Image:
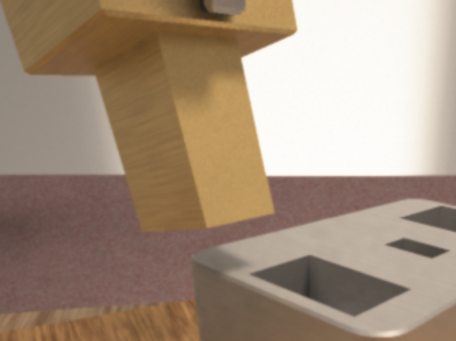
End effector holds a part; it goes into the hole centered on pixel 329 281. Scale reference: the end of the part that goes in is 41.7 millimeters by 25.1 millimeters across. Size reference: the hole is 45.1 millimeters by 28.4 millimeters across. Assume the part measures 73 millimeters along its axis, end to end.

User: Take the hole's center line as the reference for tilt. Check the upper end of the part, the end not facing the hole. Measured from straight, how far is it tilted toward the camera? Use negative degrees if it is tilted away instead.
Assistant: -11°
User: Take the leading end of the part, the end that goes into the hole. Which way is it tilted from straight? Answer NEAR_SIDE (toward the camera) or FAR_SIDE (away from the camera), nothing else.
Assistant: NEAR_SIDE
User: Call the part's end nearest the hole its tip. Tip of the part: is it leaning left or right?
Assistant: Right.
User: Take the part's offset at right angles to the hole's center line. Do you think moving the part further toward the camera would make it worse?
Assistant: No
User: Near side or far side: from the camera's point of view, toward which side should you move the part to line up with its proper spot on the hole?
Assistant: Near side
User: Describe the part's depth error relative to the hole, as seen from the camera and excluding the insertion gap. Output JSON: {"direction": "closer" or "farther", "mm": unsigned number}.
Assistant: {"direction": "farther", "mm": 22.9}
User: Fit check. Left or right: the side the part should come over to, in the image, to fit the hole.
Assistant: Right
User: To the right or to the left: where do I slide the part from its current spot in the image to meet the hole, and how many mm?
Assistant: To the right, 38.6 mm
